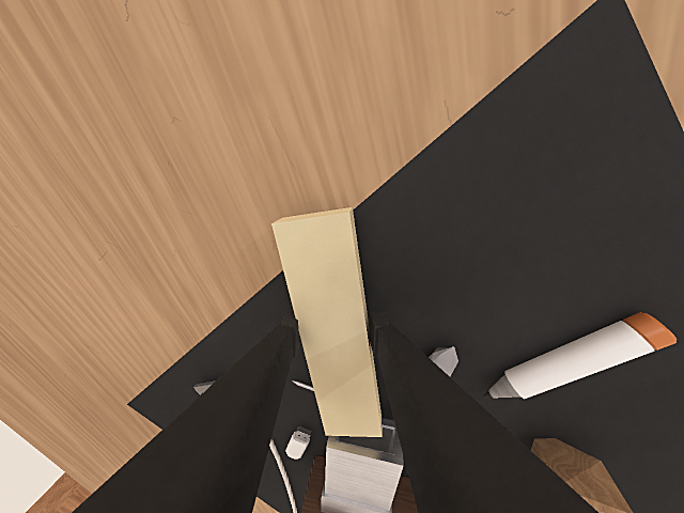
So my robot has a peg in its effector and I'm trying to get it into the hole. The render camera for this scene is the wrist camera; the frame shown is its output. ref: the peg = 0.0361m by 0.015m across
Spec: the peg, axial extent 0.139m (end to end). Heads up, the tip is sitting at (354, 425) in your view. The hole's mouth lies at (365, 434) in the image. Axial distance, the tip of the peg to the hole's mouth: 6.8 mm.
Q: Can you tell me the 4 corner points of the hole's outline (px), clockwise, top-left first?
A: (341, 417), (393, 428), (393, 453), (336, 439)
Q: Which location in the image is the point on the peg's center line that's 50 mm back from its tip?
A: (342, 365)
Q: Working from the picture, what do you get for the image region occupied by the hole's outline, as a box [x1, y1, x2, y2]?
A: [336, 417, 393, 453]
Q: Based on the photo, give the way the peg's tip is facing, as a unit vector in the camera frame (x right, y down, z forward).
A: [0.16, 0.93, 0.34]
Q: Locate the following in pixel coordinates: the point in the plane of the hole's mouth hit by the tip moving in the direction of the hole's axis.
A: (353, 431)
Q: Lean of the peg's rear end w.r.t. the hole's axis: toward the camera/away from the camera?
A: Away
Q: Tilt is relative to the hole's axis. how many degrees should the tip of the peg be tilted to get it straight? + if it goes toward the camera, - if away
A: -4.1°
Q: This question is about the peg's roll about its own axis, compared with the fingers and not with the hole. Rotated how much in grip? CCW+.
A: -8.4°
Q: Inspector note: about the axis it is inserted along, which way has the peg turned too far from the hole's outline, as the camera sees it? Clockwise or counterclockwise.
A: counterclockwise
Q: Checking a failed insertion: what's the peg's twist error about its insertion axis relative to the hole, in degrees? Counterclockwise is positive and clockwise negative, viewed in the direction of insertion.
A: 3.4°
